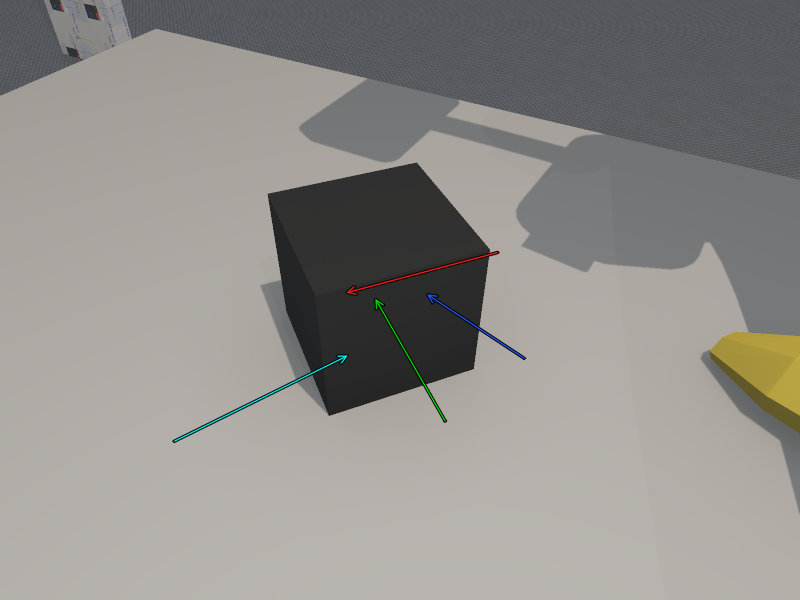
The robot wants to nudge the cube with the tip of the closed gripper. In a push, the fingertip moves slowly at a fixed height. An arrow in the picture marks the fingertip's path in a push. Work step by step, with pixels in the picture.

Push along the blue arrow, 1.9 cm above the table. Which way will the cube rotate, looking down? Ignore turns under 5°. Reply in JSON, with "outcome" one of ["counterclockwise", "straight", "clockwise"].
Center of mass: [374, 284]
Path: [524, 358] to [428, 295]
Looking along the push, its line passes 1.2 cm right of the center of mass.
Pushing on the right turns it counterclockwise.
Answer: {"outcome": "counterclockwise"}
